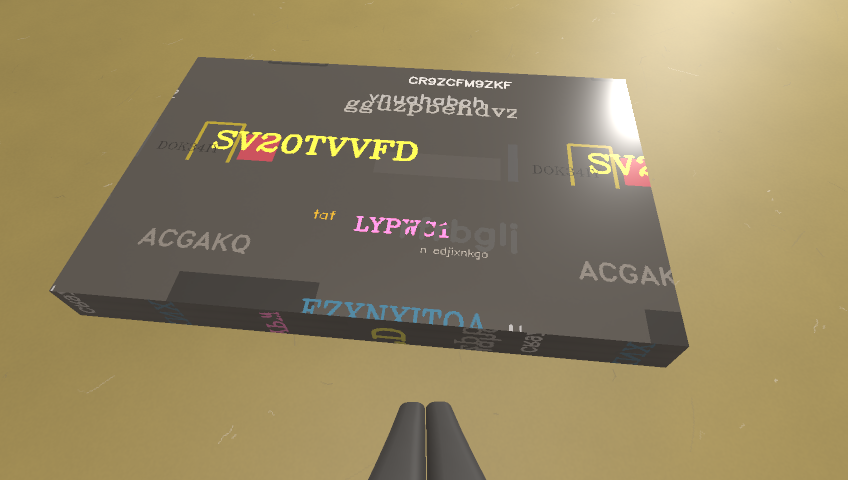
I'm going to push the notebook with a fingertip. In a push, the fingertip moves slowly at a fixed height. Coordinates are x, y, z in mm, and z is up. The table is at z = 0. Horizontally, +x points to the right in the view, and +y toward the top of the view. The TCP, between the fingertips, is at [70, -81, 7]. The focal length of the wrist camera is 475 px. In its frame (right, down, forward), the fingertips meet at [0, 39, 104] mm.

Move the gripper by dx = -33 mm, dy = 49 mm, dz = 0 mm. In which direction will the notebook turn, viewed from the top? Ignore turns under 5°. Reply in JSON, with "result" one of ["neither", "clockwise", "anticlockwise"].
{"result": "clockwise"}

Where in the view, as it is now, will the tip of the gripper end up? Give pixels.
[305, 236]

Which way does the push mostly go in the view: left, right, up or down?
up

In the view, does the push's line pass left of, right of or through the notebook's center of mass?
Left of it
